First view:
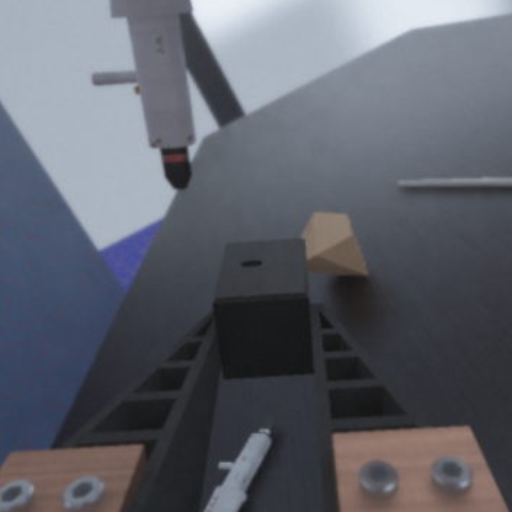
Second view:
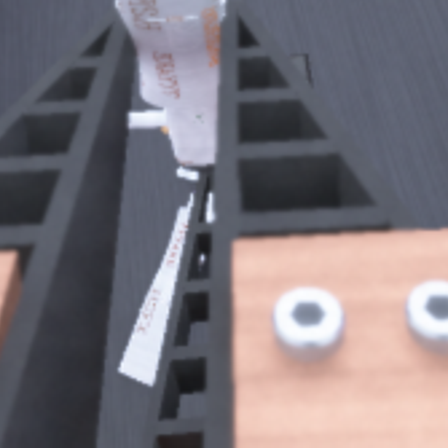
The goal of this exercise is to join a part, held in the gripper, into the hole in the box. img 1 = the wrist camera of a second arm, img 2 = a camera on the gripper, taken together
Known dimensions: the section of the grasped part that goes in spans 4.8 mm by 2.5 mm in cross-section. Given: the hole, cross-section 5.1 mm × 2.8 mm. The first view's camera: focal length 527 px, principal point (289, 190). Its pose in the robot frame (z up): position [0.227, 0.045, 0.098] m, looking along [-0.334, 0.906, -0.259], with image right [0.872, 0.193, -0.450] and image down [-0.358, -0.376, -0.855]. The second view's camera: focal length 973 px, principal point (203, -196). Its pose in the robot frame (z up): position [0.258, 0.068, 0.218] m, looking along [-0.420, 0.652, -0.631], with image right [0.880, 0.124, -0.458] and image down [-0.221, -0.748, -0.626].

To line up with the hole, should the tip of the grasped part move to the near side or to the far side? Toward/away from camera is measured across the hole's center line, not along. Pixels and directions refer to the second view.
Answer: far side
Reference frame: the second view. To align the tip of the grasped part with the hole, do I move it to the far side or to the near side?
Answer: far side
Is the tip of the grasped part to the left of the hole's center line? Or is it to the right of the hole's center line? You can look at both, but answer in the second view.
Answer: left
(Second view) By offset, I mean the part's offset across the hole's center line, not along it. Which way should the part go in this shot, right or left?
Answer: It should go right.
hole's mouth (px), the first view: (251, 263)
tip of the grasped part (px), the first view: (180, 188)
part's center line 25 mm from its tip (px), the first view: (157, 43)
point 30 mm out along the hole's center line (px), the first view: (237, 139)
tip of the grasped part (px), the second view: (204, 169)
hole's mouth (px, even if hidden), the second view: (251, 114)
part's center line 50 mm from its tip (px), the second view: (173, 12)
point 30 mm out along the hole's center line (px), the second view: (244, 40)
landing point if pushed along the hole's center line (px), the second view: (216, 227)
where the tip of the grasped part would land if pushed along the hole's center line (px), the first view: (201, 318)
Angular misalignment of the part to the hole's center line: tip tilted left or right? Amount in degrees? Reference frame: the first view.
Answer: 0 degrees
